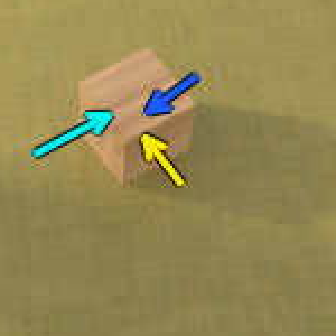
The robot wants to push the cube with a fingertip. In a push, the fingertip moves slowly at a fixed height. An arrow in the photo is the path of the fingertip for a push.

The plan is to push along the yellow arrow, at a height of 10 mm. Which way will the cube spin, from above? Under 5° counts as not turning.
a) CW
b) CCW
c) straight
c
